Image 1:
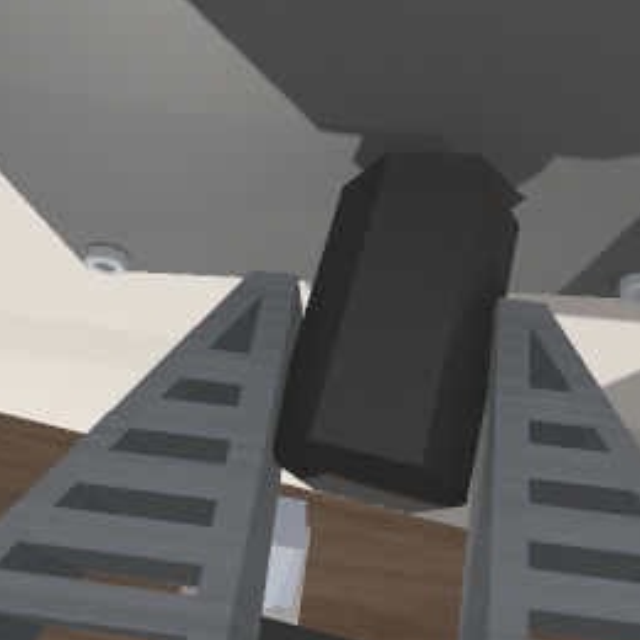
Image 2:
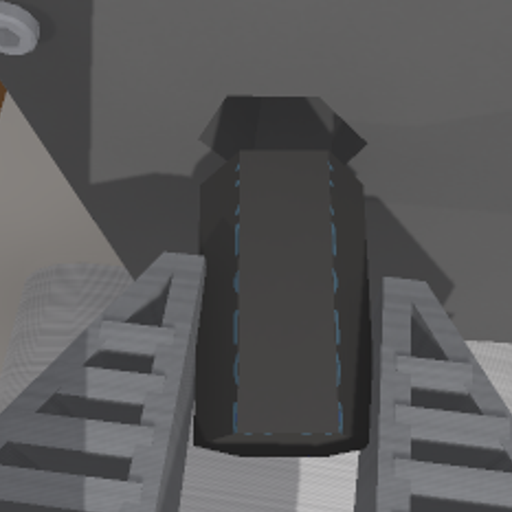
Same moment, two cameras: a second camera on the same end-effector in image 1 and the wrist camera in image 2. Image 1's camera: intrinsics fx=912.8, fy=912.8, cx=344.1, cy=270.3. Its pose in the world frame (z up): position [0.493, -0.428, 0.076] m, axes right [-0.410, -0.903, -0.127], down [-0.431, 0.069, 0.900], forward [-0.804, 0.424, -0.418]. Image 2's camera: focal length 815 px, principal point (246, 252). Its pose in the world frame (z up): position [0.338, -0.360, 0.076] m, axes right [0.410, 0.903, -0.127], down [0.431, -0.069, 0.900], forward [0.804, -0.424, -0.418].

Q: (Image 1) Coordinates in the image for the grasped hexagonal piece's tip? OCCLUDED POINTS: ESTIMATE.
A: (430, 205)
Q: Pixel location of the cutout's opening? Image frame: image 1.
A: (435, 195)
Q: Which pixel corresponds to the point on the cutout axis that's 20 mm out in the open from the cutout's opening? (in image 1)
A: (418, 363)
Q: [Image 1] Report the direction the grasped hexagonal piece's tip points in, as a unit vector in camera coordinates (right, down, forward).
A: [0.25, -0.85, 0.46]
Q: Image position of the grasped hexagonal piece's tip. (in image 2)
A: (281, 184)
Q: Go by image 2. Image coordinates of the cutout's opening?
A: (281, 141)
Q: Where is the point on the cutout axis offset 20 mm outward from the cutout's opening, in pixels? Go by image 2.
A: (260, 301)
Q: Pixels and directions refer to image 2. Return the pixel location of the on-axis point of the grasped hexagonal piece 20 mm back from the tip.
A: (284, 349)
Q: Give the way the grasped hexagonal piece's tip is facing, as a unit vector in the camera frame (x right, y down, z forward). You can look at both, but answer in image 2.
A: [0.00, -0.93, 0.37]
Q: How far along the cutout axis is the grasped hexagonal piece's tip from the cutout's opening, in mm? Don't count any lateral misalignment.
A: 4 mm
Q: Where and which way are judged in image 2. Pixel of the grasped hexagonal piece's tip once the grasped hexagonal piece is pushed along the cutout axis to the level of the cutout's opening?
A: (285, 159)
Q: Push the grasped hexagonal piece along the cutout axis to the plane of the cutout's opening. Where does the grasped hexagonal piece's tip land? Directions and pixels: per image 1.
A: (433, 177)
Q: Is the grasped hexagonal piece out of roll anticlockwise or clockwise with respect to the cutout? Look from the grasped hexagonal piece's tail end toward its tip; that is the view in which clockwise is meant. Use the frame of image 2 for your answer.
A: Clockwise
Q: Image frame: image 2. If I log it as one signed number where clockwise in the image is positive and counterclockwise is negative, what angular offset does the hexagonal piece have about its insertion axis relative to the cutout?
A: 8.1°
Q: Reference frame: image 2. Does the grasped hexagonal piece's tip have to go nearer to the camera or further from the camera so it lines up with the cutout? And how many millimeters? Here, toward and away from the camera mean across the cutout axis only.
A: Nearer, 4 mm
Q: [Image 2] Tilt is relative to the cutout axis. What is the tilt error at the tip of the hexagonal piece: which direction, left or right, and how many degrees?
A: Left, 7.1°
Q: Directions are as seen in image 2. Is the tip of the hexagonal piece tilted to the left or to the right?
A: The tip is tilted to the left.
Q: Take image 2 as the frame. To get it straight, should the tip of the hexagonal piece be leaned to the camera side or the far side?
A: Lean it 3.0° to the far side.
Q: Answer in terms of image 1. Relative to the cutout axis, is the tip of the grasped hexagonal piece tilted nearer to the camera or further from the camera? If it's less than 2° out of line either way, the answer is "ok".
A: Further
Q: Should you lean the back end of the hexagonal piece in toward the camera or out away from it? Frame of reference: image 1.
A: away
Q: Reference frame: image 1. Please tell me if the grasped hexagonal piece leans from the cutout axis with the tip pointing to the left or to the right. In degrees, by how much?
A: Right, 6.9°
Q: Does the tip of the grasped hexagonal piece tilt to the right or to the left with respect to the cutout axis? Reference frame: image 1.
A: Right
